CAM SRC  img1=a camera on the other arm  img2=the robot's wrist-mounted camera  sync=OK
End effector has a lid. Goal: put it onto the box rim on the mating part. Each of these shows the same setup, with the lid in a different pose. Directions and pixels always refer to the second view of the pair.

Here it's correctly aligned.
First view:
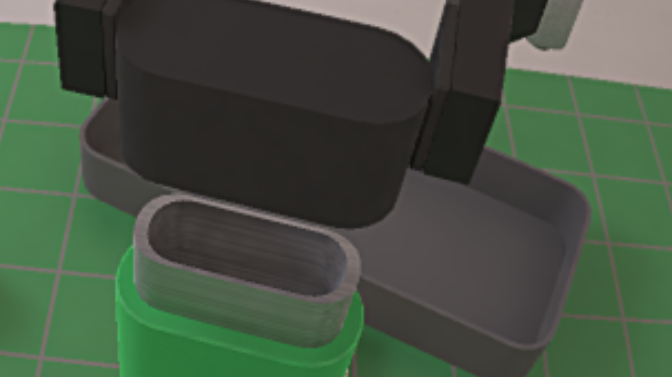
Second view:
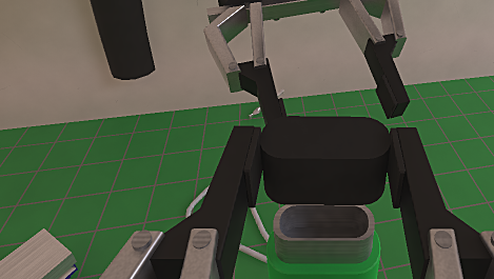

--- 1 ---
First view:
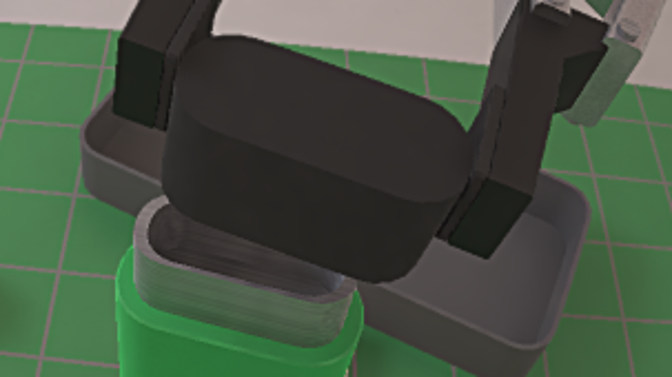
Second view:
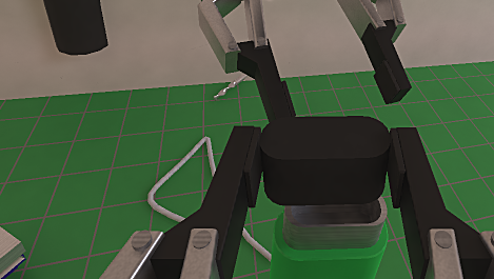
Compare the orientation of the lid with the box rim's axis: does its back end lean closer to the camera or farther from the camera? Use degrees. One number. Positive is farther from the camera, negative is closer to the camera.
1

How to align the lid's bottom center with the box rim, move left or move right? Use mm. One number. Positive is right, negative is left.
6.7

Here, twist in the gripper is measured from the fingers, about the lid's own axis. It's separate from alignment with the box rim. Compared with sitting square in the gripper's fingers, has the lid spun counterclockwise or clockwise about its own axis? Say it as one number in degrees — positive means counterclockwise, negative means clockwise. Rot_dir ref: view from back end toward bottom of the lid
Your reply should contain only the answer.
2

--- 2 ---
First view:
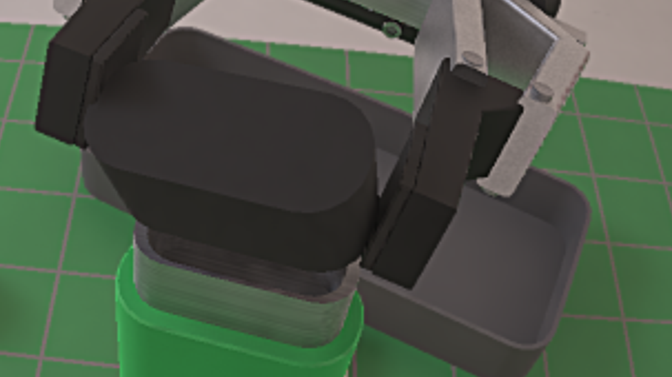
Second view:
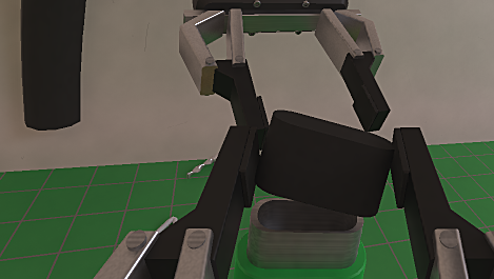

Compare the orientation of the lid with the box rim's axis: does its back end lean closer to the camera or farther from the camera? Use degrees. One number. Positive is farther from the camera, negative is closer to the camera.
17

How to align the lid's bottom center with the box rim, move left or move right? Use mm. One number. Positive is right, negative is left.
-1.6

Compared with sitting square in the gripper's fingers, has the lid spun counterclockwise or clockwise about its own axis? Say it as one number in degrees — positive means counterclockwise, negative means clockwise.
4

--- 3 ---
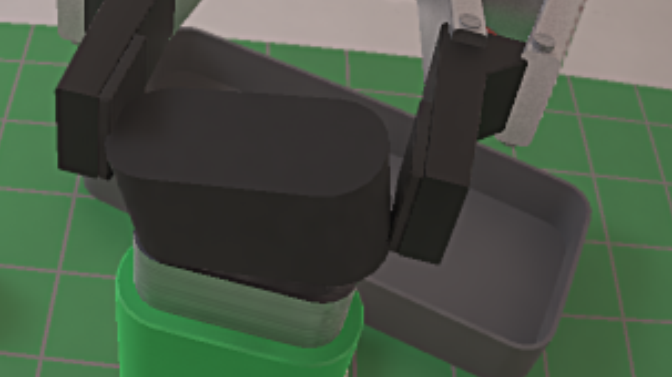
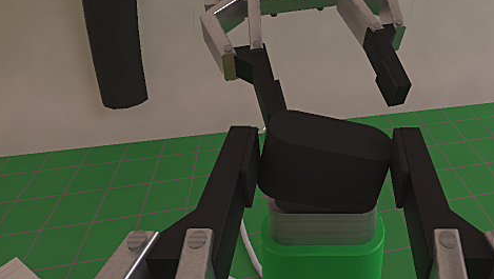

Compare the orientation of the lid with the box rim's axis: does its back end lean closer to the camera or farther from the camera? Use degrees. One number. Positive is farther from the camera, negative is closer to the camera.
2

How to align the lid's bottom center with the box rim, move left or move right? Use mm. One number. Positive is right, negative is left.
2.2

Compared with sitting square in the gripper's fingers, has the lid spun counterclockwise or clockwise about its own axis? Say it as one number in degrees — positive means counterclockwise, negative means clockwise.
0

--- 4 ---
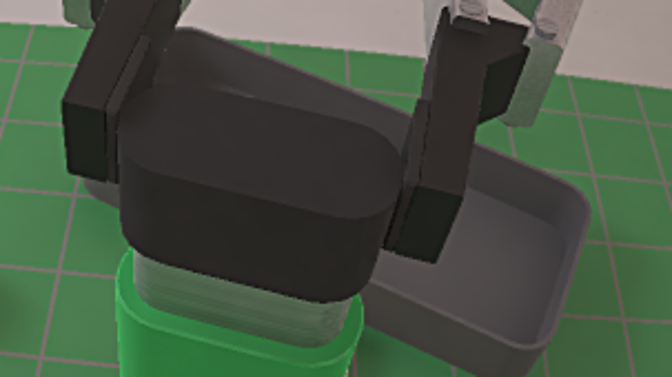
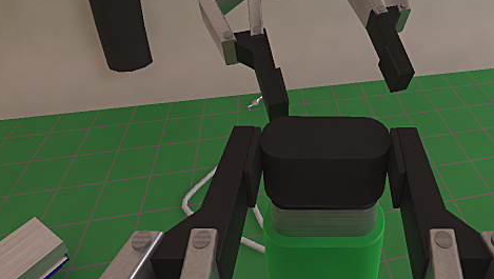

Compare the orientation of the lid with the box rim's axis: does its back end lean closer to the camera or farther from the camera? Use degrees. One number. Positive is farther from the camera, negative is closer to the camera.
0

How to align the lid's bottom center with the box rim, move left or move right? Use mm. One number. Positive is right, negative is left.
-0.1

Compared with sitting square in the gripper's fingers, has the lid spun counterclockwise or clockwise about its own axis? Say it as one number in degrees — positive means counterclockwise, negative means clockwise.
0
